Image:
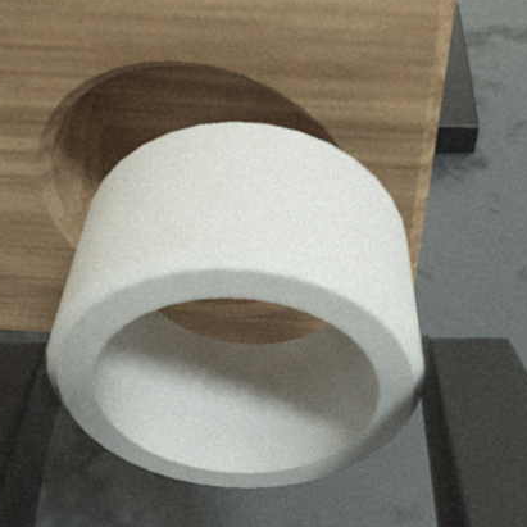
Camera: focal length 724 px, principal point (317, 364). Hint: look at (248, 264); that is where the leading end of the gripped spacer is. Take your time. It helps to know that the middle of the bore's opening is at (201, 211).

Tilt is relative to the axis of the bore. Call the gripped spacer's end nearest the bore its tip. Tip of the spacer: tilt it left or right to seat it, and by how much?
Right by 5°
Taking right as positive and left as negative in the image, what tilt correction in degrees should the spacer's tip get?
5°
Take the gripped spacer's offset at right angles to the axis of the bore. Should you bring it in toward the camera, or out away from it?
Out away from it
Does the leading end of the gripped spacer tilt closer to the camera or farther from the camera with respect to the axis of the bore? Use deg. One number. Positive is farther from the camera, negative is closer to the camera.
5
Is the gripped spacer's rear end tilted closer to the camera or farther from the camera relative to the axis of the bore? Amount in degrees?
closer, 5°
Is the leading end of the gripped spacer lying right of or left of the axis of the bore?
right
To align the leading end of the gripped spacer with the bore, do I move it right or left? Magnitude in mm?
left, 6.2 mm
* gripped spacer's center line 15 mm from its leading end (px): (239, 375)
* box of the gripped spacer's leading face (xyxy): [86, 123, 406, 365]
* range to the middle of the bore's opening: 8.5 cm
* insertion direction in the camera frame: [0.09, -0.80, 0.60]
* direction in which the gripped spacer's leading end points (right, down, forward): [-0.01, -0.77, 0.64]
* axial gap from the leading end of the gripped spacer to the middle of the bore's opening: 9.0 mm
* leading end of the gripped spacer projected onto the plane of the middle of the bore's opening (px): (260, 207)
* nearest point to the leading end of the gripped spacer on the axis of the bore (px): (186, 268)
